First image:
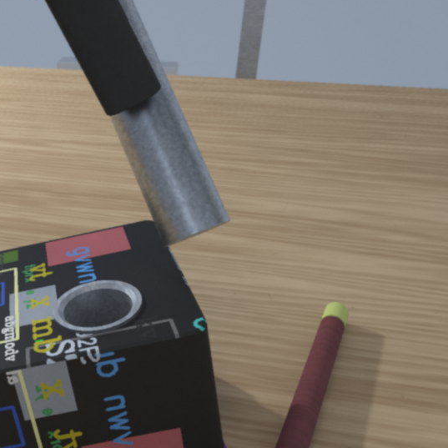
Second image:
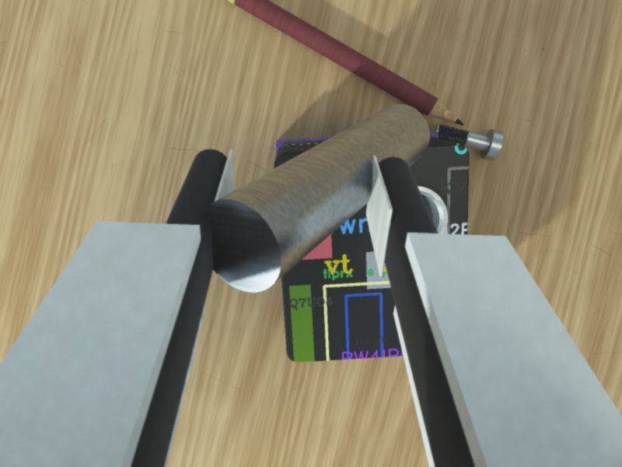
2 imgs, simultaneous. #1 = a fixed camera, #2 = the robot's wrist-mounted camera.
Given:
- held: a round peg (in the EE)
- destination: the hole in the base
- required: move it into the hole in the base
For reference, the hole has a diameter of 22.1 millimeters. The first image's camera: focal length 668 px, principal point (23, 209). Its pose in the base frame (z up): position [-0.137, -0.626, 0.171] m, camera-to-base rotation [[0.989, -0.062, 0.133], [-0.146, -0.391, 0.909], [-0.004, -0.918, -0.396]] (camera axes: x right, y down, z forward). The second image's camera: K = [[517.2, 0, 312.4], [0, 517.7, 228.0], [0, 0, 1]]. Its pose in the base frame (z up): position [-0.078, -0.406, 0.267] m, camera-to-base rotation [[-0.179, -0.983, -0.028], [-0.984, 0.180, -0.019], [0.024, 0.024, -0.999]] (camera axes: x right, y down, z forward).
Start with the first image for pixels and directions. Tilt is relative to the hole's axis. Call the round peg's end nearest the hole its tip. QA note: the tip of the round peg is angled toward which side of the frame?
Right
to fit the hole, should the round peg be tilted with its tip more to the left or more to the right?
left
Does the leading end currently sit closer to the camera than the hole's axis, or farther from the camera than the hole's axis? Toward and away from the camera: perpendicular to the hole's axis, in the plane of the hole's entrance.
Farther
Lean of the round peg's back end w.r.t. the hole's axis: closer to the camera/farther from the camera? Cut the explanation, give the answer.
Farther
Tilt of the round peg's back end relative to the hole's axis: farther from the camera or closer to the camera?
Farther
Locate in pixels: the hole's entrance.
(96, 304)
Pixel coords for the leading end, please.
(197, 233)
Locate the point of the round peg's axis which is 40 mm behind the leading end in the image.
(147, 119)
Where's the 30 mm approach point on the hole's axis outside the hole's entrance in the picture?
(78, 219)
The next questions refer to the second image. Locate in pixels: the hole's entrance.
(413, 220)
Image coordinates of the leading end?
(400, 134)
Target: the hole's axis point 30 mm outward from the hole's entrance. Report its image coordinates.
(432, 240)
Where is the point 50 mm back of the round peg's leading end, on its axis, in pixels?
(337, 178)
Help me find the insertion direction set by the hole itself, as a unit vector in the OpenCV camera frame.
[-0.04, -0.24, 0.97]
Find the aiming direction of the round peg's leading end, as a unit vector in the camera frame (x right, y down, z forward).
[0.49, -0.39, 0.78]
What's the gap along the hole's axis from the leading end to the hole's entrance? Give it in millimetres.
13.0 mm
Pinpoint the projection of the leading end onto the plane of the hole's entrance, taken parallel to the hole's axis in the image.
(393, 132)
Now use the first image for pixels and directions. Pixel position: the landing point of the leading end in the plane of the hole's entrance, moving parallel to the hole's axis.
(202, 269)
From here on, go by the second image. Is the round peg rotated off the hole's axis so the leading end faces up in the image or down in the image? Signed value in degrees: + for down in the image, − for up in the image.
-11
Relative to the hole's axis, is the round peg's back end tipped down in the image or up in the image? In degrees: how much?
Down, 11°
